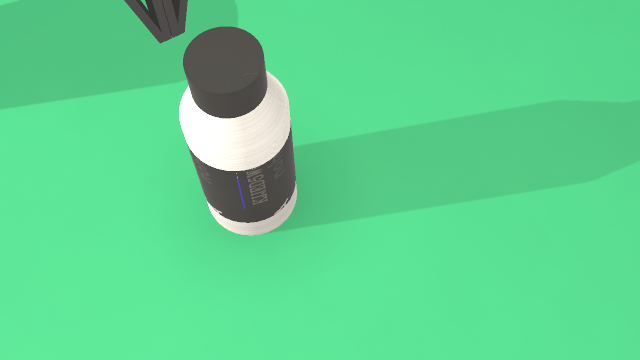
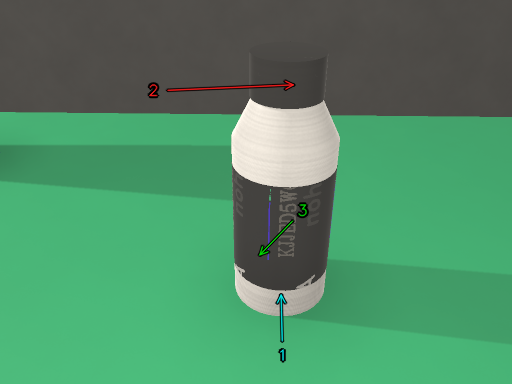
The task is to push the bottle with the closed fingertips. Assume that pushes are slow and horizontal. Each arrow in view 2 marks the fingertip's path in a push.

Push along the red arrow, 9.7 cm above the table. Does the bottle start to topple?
Yes.
